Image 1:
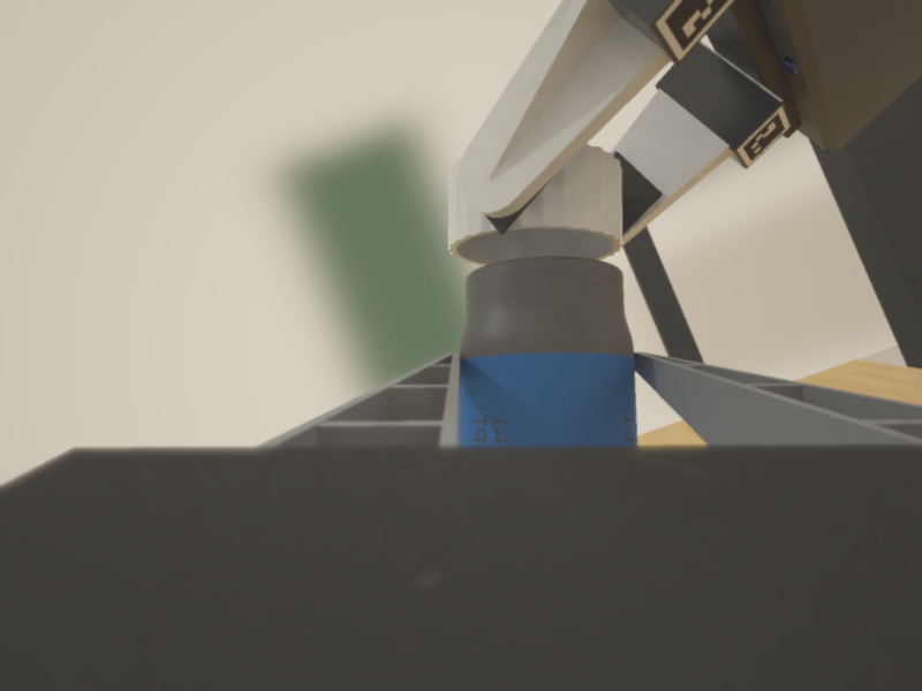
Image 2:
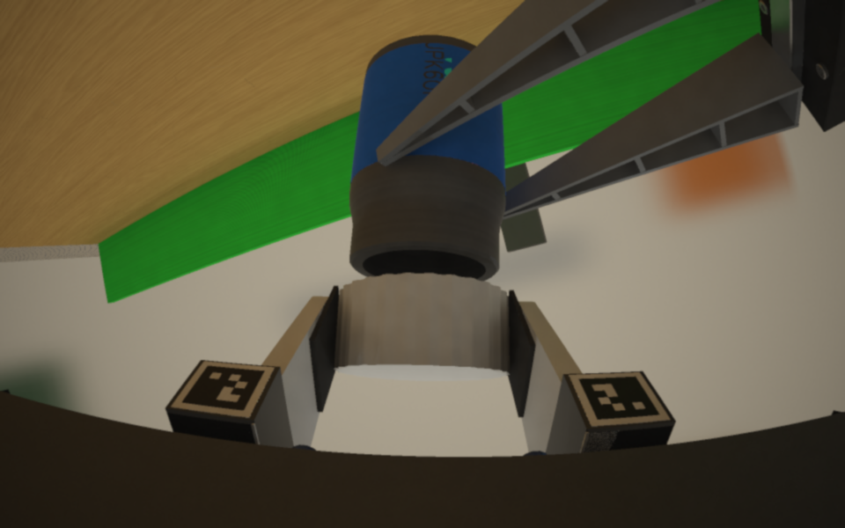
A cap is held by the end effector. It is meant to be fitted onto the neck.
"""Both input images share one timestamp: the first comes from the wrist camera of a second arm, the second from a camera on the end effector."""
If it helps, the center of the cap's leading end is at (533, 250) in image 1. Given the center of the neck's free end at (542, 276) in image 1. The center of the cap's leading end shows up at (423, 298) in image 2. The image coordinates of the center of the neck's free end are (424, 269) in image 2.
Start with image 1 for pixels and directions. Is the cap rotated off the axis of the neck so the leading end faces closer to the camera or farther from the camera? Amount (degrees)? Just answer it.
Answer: 2 degrees farther
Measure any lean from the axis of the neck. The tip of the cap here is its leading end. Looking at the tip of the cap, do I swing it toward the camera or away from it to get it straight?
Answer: Toward
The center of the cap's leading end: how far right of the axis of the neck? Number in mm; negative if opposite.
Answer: -2
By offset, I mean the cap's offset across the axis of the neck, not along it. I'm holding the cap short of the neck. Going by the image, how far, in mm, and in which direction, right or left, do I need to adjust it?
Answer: 2 mm, right
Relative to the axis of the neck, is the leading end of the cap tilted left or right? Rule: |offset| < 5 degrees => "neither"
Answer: neither
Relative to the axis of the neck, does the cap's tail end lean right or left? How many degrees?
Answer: 1 degree right
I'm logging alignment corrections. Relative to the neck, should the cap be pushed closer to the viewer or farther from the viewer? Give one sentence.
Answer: It should be pushed closer to the viewer.
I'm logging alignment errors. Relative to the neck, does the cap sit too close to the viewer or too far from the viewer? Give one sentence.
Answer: It sits too far from the viewer.
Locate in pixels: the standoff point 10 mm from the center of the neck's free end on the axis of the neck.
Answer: (542, 243)
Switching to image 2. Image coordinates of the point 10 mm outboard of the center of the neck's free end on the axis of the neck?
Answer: (422, 302)
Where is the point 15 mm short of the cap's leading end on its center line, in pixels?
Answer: (422, 347)
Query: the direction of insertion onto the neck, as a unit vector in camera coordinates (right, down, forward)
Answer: [0.05, -0.95, 0.29]
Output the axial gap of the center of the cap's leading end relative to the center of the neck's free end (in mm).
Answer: 8
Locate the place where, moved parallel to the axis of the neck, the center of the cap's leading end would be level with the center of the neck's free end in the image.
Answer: (424, 272)
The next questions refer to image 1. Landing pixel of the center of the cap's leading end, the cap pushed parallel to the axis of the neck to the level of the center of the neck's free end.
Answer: (534, 277)
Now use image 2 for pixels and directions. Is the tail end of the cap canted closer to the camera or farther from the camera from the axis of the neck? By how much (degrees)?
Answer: 2 degrees closer
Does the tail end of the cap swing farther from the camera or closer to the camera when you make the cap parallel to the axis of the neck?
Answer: farther
